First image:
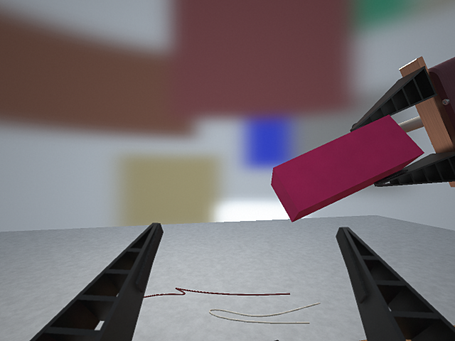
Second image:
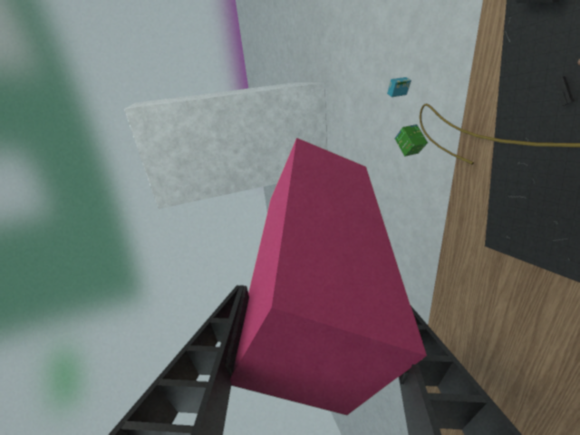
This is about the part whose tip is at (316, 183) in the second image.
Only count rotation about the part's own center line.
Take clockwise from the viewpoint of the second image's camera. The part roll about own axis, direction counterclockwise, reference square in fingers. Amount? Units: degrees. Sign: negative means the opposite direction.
-24.4
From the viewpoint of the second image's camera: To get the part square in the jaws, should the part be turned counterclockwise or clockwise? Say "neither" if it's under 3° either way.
counterclockwise
